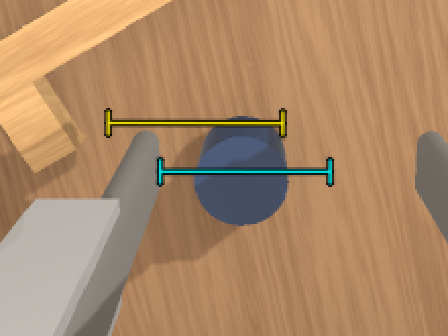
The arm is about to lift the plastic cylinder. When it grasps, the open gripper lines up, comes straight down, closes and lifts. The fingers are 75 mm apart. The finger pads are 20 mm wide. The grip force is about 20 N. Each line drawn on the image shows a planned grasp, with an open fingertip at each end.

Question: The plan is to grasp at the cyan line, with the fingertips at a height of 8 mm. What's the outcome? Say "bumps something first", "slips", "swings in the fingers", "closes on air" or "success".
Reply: success
